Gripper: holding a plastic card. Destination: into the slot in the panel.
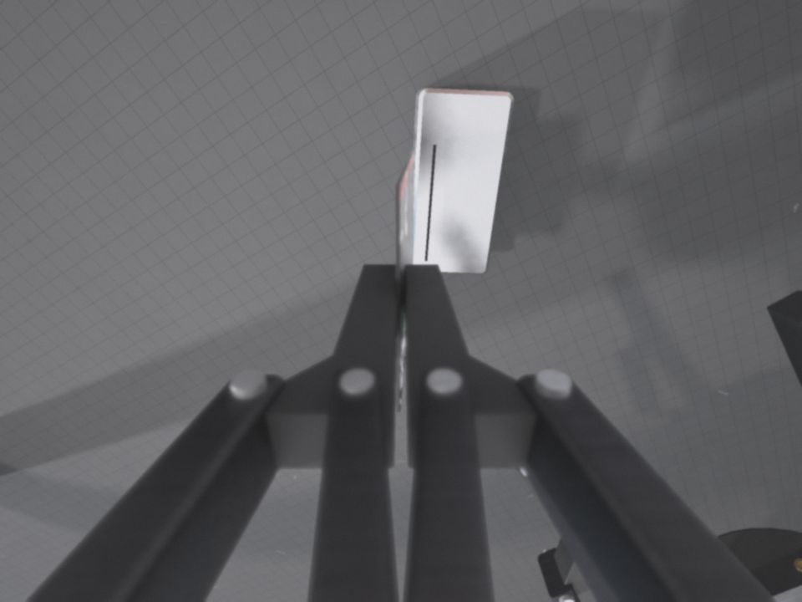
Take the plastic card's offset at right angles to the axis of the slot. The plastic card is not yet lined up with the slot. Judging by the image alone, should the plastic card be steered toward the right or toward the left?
Toward the right
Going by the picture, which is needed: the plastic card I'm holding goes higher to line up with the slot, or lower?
lower
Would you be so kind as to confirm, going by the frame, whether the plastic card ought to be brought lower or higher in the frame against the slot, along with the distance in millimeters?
Lower, 2.2 mm
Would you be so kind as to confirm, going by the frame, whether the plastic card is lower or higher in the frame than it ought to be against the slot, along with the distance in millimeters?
Higher, 2.2 mm
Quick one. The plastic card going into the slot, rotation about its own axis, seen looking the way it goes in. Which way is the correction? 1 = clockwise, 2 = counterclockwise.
1
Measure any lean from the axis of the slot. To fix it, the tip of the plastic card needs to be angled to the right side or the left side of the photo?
It needs to be angled to the left side.
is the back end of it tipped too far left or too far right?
left
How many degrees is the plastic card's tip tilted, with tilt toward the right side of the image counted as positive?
4°
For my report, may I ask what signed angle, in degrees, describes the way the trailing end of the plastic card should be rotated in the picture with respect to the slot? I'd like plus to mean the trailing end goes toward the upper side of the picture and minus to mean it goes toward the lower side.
-2°
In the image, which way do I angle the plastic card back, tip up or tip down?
Tip up
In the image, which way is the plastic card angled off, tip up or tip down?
Tip down
